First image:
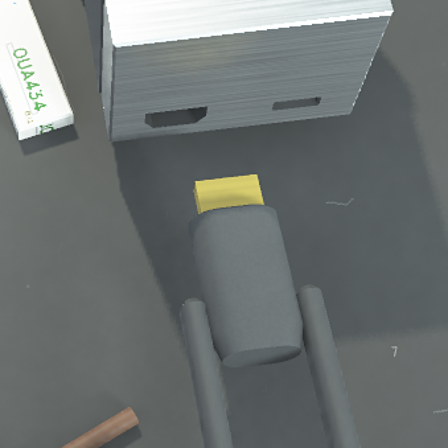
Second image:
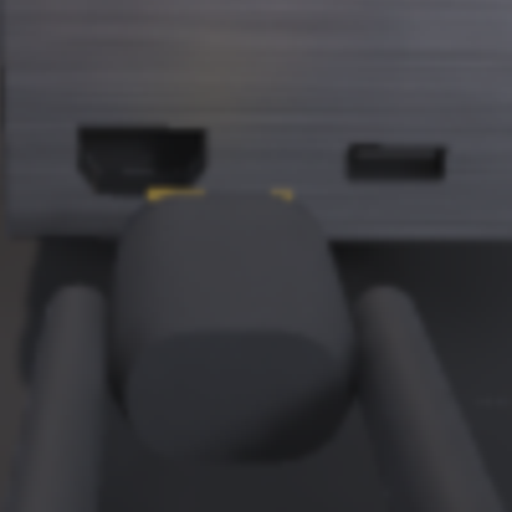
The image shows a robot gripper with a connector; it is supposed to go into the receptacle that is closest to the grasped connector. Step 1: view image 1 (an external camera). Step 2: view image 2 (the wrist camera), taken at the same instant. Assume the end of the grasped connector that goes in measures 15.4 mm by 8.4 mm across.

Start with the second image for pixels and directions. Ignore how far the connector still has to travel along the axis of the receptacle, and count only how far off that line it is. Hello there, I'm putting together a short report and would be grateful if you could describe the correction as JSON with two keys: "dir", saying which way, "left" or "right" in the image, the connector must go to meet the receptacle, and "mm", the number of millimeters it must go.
{"dir": "left", "mm": 9}
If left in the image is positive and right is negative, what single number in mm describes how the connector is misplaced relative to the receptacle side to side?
-9 mm
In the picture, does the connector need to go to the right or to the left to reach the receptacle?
It needs to go to the left.
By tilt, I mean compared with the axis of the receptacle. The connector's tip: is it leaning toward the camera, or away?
away
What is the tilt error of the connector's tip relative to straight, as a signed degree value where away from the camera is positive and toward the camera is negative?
+4°
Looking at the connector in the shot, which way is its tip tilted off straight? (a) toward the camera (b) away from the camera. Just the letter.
b
